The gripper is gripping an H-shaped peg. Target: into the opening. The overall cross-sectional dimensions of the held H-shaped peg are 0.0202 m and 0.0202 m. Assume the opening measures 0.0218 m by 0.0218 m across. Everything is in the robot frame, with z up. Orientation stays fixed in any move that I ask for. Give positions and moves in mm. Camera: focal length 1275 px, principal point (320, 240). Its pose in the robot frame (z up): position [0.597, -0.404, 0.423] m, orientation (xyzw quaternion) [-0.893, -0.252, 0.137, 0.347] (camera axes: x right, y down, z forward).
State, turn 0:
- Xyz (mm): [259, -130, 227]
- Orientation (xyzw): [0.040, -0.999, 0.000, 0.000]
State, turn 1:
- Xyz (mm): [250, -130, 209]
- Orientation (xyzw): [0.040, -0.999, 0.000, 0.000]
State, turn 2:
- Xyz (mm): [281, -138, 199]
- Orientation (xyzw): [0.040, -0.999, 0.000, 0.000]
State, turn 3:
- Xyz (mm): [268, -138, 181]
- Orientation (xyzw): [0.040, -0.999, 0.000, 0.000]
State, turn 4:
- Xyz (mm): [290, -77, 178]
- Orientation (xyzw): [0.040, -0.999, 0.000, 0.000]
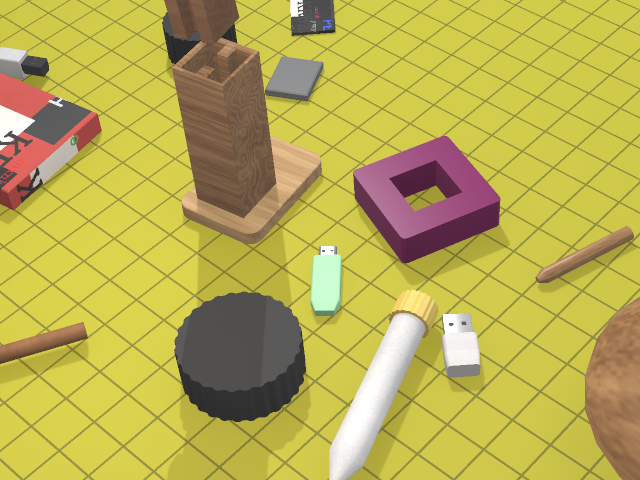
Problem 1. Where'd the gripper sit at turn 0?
[259, -130, 227]
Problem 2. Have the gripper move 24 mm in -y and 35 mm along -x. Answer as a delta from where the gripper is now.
[-35, -24, 0]
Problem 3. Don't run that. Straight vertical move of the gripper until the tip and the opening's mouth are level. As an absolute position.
[290, -77, 166]
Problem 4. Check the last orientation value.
[0.040, -0.999, 0.000, 0.000]
